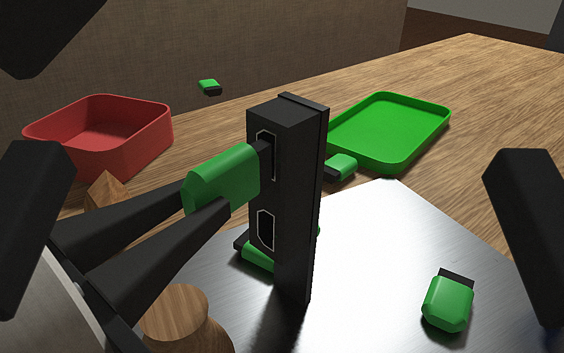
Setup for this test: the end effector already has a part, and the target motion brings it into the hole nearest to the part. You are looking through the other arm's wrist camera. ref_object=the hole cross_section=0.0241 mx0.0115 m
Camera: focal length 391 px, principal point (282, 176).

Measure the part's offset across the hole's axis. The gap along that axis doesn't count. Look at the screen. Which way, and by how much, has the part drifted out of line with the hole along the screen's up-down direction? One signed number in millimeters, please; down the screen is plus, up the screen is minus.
+2.2 mm

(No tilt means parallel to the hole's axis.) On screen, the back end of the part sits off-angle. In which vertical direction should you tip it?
Up

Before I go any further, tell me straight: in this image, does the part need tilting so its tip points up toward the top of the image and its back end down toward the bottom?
No
